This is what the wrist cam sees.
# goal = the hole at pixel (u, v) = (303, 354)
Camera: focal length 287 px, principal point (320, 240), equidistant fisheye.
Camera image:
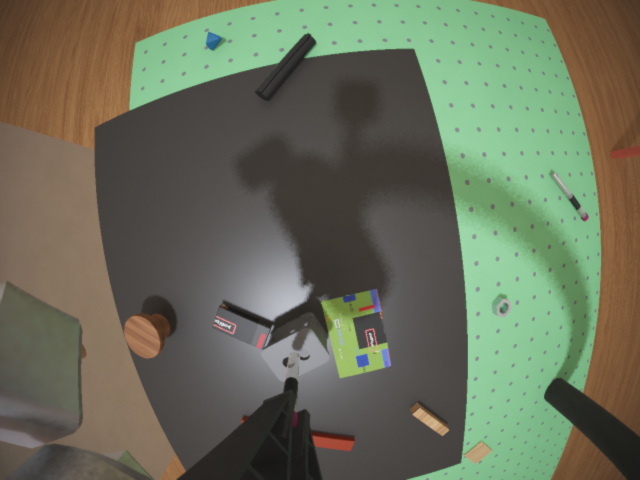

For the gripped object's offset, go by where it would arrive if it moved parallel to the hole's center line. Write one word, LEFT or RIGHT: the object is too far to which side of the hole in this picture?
LEFT

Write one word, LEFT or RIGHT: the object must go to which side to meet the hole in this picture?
RIGHT

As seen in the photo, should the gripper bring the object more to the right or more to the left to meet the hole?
It should bring it more to the right.

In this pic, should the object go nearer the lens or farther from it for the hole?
Farther

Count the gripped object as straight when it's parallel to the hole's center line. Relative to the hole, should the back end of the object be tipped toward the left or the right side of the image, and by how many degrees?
Toward the left side, 2 degrees

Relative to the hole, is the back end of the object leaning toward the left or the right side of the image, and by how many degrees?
Toward the right side, 2 degrees

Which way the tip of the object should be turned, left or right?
It should be turned to the right.
